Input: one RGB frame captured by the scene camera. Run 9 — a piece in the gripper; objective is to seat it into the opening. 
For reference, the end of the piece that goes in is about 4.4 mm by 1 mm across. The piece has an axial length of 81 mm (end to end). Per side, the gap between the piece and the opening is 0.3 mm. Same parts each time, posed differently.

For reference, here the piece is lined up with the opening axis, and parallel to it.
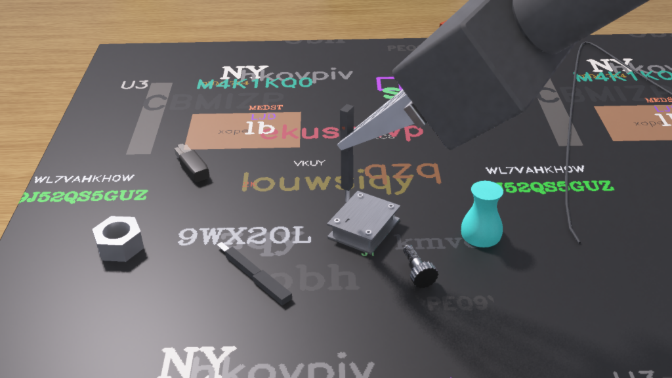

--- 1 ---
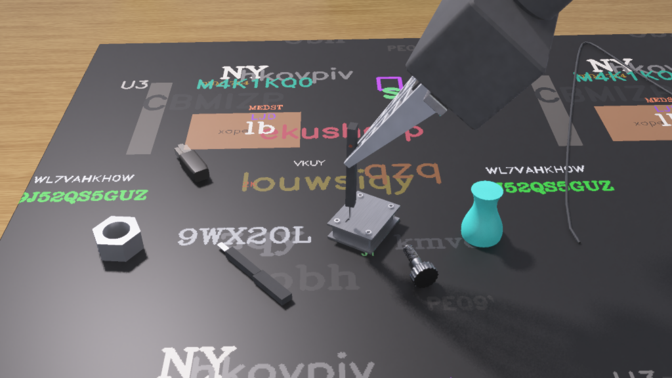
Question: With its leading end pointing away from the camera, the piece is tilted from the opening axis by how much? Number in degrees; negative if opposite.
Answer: -1.0
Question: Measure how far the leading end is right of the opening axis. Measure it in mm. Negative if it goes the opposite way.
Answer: +2
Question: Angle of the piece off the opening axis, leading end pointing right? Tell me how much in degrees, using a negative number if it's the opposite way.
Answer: -1.2
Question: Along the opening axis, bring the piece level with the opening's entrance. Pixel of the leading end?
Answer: (350, 225)
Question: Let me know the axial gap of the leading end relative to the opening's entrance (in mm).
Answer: 7 mm

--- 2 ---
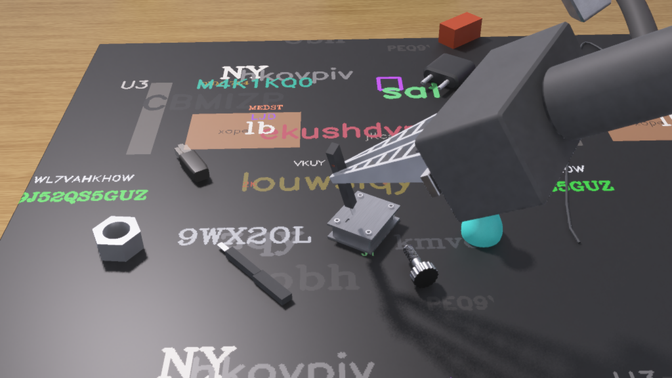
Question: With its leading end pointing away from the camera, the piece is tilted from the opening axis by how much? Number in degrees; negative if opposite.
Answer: +17.8
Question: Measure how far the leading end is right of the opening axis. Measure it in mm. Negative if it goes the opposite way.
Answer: +5
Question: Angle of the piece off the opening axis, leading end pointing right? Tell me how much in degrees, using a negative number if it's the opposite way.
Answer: +10.5
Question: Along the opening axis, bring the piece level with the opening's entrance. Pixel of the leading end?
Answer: (354, 223)
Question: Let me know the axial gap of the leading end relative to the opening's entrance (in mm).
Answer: 10 mm

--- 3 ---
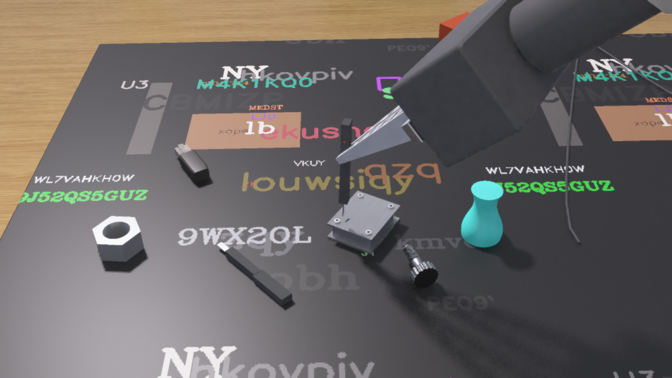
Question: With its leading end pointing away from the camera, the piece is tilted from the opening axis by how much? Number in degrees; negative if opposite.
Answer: -2.3
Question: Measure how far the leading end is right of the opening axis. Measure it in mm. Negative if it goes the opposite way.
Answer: -3
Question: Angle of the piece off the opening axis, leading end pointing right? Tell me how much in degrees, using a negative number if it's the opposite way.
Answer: -1.9
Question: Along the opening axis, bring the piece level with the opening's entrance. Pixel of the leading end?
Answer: (343, 224)
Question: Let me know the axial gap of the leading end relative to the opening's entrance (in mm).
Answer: 9 mm

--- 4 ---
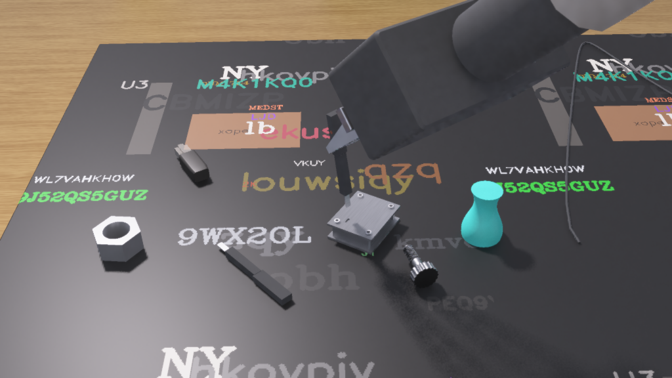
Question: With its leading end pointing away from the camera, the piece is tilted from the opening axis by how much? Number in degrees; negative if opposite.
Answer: -3.4
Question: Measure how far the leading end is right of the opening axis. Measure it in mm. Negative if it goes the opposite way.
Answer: +1
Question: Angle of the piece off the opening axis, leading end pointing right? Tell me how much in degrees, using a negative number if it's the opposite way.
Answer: +7.1
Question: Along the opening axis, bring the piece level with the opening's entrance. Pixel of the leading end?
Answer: (348, 217)
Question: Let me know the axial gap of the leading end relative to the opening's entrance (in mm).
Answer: 11 mm

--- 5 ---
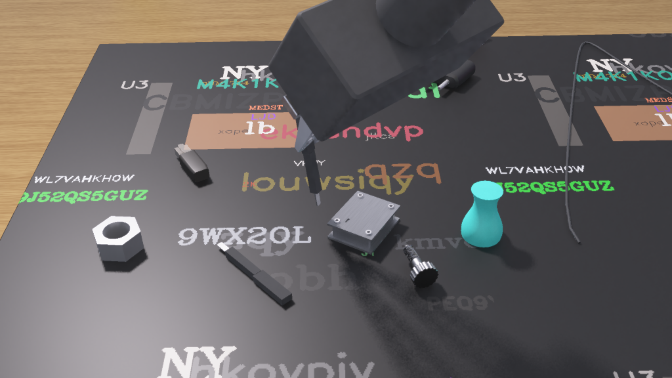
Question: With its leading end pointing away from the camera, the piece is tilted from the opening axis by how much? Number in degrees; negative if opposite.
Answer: -5.6
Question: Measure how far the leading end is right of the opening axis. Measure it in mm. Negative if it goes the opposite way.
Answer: -22
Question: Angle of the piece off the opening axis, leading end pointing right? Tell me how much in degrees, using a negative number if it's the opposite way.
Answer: +7.5
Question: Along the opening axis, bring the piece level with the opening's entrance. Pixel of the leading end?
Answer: (318, 211)
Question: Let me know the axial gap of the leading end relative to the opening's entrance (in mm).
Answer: 6 mm

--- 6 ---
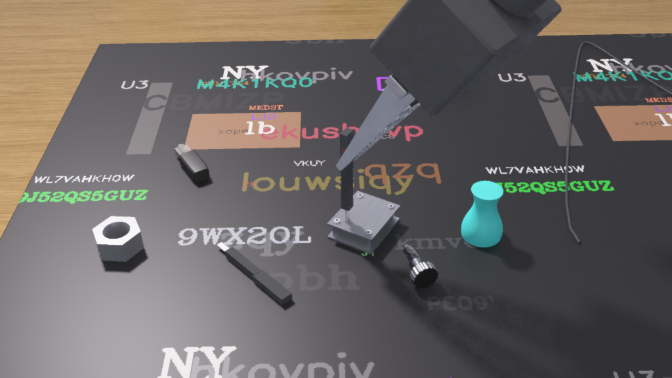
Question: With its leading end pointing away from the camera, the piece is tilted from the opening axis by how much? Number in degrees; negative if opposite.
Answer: +0.3
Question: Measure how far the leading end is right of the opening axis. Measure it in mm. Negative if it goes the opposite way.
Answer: 0
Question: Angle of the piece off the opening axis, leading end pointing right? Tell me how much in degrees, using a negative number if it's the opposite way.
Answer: +0.2
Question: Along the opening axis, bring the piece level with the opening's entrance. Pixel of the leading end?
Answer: (347, 220)
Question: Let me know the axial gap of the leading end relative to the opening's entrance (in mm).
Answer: 0 mm

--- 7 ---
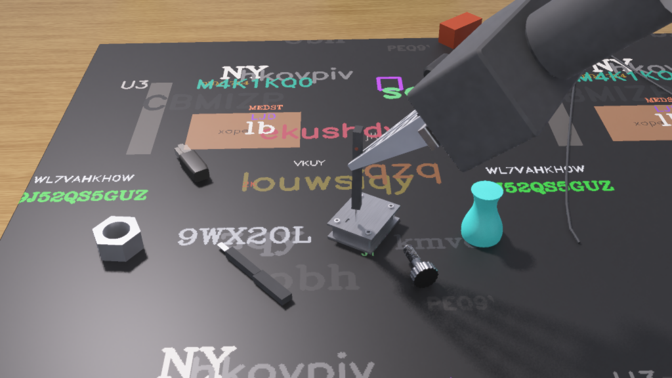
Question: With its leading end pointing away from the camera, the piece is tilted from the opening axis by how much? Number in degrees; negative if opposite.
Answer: -1.3
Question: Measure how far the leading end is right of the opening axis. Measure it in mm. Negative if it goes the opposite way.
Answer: +7
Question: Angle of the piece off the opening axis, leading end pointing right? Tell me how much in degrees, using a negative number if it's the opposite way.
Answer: -0.7
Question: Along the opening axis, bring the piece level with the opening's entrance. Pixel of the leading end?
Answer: (356, 223)
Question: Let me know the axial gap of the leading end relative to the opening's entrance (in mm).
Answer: 3 mm
